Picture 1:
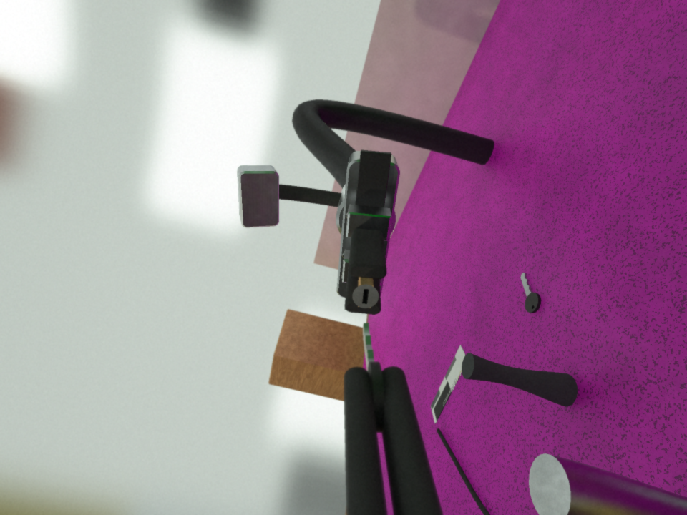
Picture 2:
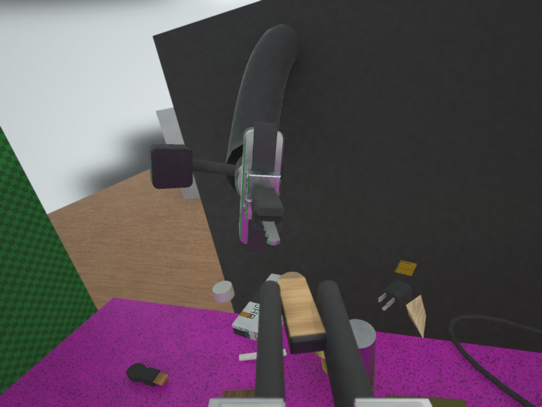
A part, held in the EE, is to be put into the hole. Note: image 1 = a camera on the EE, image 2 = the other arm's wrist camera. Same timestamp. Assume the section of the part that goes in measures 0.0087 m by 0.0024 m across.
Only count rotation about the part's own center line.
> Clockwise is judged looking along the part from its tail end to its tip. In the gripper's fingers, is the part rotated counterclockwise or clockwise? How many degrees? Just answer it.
0 deg
